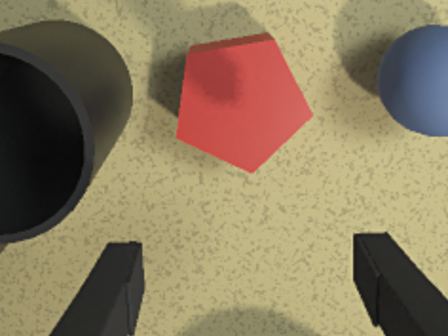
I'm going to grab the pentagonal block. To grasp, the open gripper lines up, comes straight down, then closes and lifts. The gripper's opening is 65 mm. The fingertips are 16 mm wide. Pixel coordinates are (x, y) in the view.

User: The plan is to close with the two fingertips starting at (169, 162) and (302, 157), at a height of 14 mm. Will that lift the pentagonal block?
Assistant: No.
